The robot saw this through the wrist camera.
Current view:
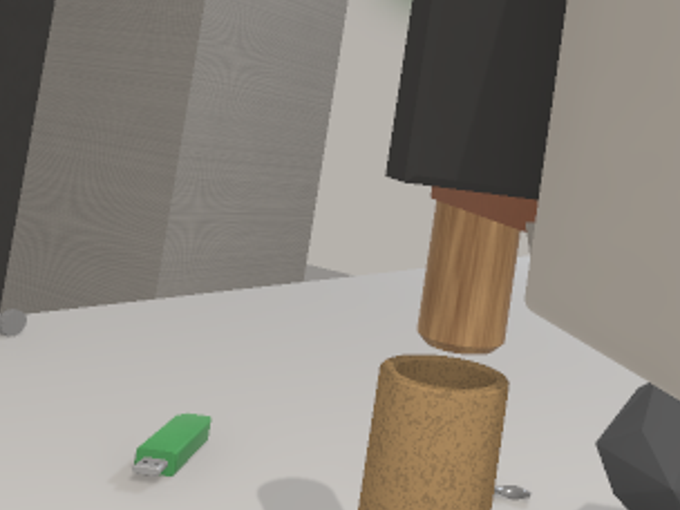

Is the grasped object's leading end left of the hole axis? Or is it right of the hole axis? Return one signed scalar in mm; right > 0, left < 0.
2.1

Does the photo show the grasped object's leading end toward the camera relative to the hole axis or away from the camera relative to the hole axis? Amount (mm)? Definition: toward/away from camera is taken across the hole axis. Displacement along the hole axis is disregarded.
Toward, 5.1 mm

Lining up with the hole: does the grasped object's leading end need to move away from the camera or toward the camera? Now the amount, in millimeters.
Away, 5.1 mm

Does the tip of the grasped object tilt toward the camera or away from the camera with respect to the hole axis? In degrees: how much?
0°
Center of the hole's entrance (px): (445, 372)
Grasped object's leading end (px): (459, 345)
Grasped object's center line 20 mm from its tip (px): (473, 248)
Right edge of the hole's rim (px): (494, 379)
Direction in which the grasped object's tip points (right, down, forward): [-0.15, 0.99, -0.05]
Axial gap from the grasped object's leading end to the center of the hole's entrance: 7.2 mm
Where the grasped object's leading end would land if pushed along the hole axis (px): (454, 380)
